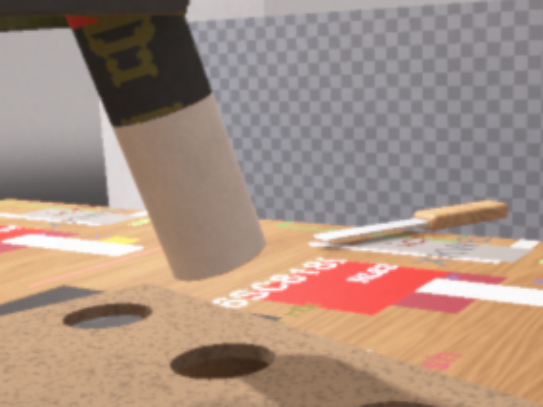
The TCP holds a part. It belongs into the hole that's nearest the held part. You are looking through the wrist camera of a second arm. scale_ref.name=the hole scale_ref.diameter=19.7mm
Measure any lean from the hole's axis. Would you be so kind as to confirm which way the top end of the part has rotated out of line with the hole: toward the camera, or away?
Toward
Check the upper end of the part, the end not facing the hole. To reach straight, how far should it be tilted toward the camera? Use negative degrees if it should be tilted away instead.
-7°
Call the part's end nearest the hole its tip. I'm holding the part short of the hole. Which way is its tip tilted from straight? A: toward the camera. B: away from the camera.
B
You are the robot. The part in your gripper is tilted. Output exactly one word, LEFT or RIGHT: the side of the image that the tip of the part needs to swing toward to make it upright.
LEFT
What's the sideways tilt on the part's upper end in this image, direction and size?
Left, 16°
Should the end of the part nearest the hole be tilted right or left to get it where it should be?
left
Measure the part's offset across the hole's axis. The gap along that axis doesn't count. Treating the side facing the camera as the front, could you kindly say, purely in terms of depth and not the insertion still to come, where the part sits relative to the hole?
Behind it
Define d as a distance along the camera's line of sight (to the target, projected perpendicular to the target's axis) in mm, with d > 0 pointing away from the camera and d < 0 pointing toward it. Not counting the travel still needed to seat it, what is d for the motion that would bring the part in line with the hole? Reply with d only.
-2.6
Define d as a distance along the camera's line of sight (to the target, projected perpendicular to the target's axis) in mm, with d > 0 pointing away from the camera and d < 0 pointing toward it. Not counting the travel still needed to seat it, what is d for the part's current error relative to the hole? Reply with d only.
2.6
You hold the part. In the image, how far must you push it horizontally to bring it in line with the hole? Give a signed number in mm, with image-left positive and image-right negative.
+0.7 mm
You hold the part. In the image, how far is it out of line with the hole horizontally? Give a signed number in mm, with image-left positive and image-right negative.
-0.7 mm
